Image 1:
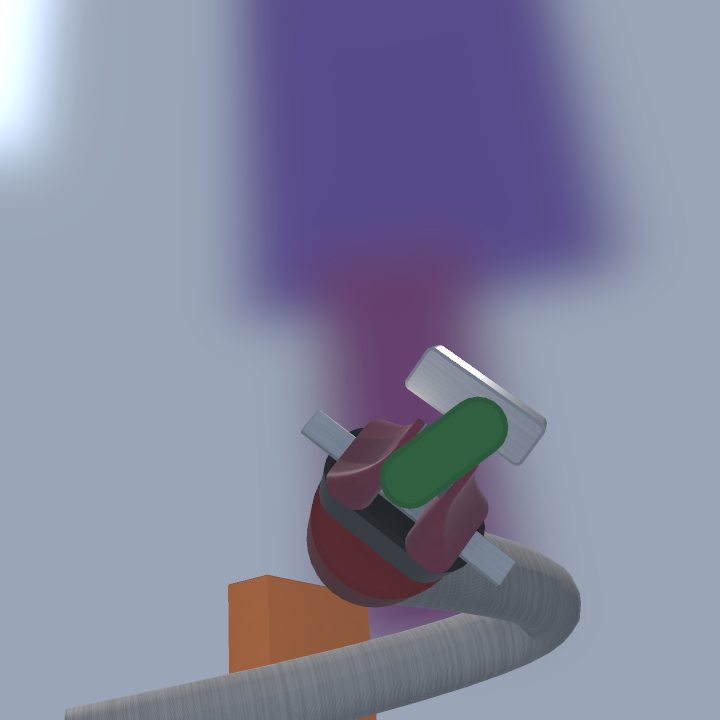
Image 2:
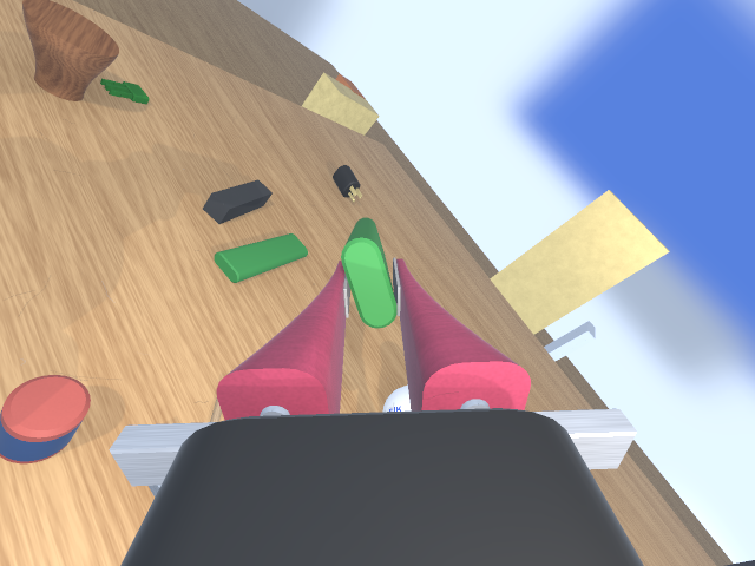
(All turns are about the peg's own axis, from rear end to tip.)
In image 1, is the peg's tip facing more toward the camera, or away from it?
Toward
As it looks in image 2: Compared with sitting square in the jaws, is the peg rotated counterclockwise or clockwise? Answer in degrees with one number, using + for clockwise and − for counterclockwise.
-16
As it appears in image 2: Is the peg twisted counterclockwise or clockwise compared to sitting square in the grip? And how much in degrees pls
Counterclockwise, 16°
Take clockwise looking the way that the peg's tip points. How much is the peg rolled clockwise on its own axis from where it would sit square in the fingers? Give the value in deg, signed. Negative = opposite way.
-16
